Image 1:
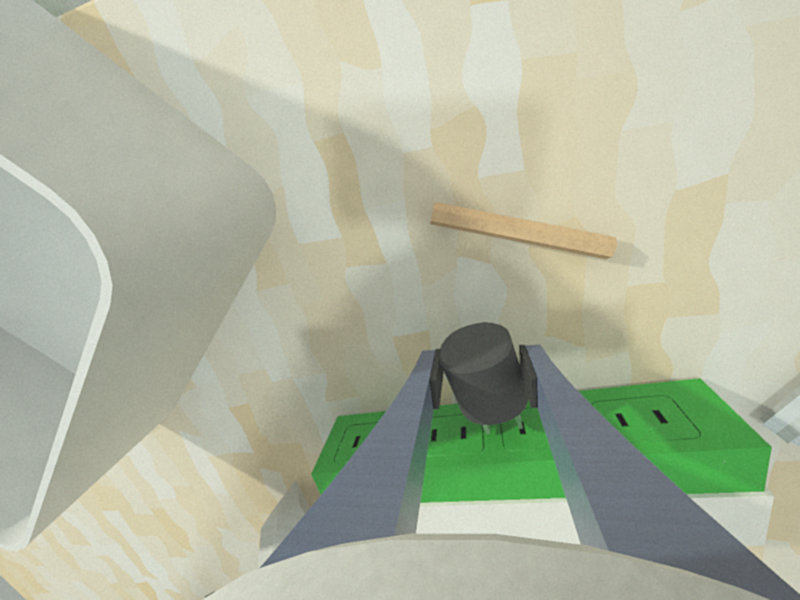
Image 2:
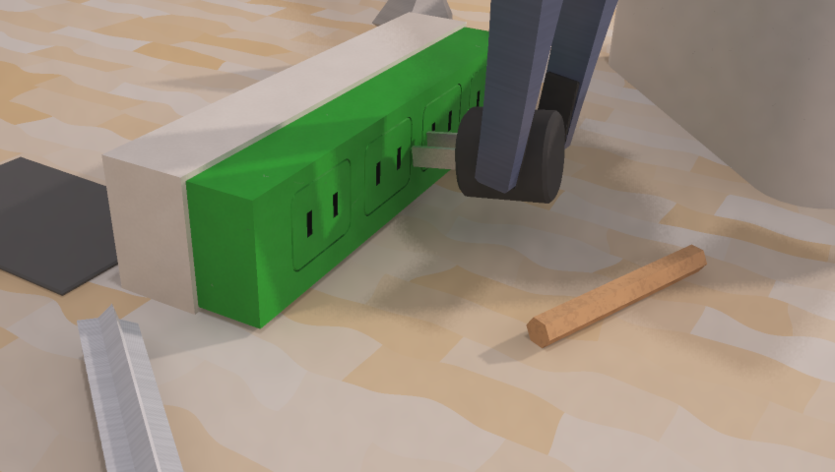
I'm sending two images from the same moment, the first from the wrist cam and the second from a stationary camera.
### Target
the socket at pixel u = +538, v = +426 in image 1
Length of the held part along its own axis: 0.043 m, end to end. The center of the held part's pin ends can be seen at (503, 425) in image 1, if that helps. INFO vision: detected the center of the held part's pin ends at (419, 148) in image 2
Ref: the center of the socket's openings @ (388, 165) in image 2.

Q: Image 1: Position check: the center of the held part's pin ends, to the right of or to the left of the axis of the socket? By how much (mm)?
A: left, 13 mm
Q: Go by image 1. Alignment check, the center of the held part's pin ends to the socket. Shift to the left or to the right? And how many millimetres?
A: right, 13 mm
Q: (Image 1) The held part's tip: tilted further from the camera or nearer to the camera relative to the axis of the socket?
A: further
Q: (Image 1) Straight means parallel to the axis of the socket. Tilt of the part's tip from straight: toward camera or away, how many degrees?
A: Away, 7.1°
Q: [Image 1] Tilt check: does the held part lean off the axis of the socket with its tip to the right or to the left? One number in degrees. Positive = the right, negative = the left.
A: 6.3
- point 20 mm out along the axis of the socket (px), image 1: (532, 386)
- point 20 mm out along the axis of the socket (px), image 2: (448, 181)
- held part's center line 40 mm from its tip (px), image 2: (547, 157)
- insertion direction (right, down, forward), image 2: [-0.89, -0.25, 0.38]
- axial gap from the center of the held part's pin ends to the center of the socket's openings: 4 mm
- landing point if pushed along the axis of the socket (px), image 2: (409, 145)
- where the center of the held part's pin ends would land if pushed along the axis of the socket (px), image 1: (504, 432)
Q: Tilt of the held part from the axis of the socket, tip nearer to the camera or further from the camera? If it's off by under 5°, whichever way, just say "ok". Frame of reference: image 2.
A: ok
